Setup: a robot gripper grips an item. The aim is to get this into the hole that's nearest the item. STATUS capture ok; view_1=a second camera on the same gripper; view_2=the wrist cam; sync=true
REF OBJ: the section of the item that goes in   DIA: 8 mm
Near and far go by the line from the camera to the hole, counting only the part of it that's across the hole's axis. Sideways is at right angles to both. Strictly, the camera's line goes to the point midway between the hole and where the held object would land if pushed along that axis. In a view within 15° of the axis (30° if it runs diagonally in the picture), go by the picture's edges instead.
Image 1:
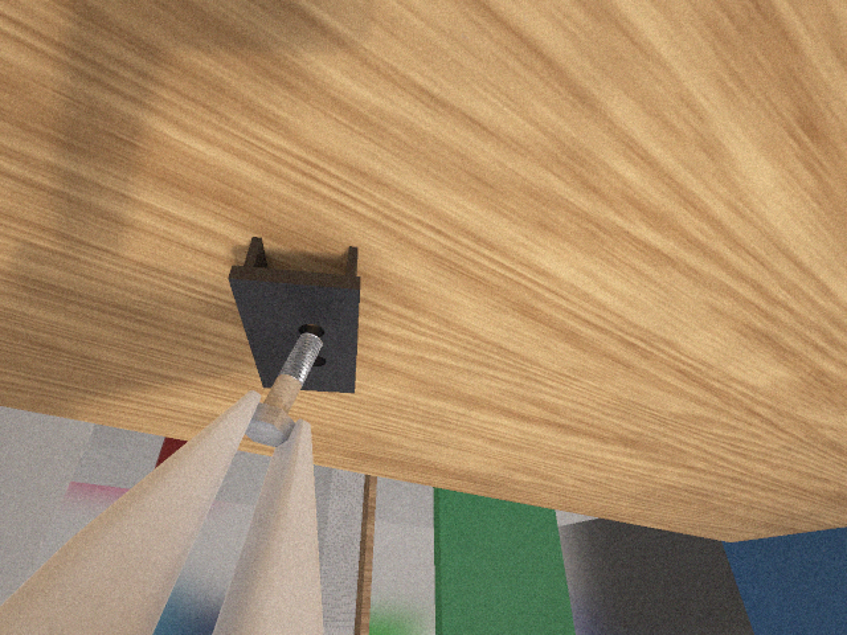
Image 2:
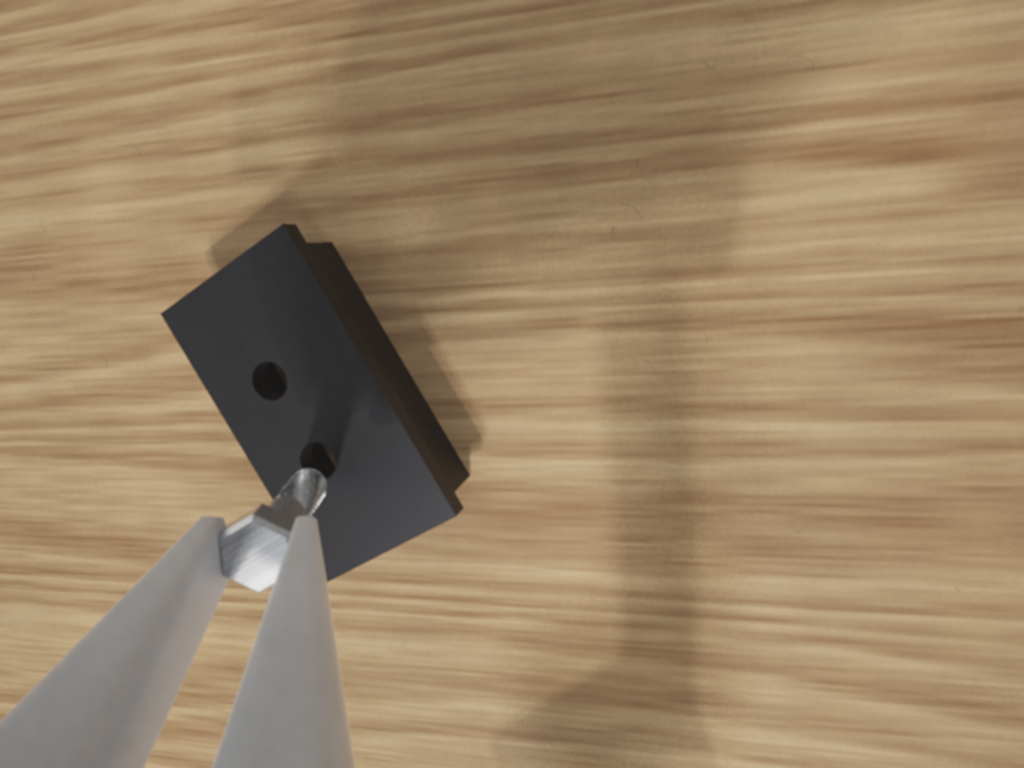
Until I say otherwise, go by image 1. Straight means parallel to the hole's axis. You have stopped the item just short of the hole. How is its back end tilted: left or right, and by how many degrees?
Left, 14°
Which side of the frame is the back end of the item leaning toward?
Left
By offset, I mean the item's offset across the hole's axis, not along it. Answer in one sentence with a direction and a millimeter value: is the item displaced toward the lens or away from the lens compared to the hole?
It is displaced 3.5 mm toward the lens.
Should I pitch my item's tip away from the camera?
No.
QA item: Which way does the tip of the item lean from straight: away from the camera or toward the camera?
The tip leans 6° away from the camera.
